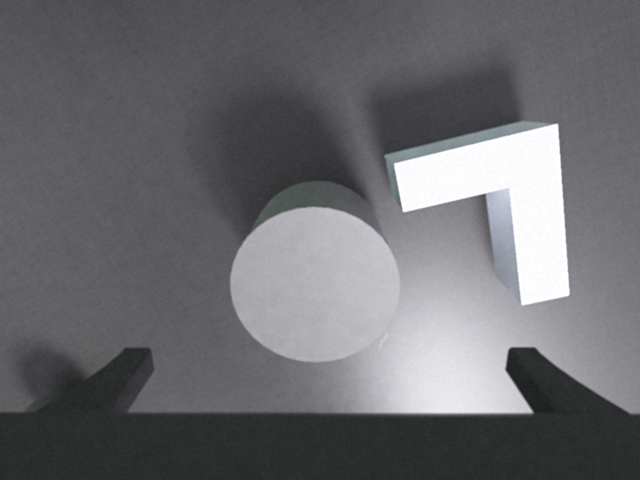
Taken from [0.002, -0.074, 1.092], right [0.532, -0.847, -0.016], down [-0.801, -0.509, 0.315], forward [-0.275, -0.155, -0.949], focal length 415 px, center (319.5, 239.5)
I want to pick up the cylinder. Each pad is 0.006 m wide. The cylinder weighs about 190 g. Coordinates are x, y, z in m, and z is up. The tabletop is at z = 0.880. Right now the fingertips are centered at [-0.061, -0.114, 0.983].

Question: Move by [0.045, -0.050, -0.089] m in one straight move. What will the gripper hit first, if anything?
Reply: The cylinder

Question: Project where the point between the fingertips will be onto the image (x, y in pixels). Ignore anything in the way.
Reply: [460, 236]

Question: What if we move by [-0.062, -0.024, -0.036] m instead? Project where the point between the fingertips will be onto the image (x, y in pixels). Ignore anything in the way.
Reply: [298, 438]

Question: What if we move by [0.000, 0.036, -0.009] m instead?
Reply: [230, 287]

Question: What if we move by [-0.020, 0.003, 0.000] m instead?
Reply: [285, 399]
